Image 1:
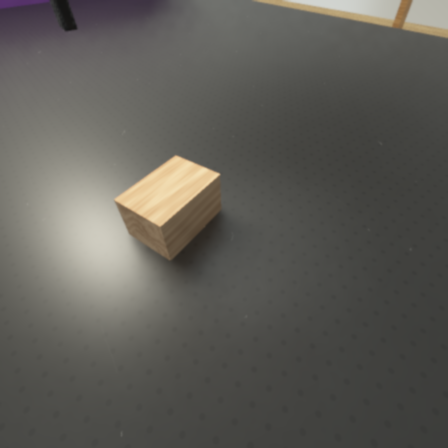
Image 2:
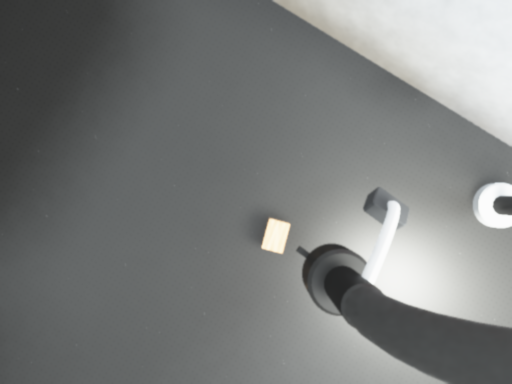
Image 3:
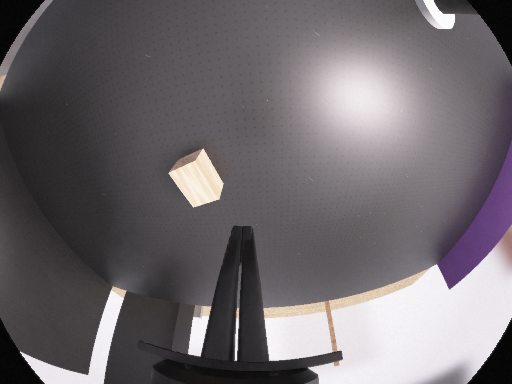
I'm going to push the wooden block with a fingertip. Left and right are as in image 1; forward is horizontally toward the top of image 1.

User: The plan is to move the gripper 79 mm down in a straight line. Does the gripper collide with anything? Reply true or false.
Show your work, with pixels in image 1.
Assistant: Path of the gripper's tip: (68, 28) to (114, 149)
Height above the table: 114 mm to 35 mm
Nothing is in the way.
Answer: false
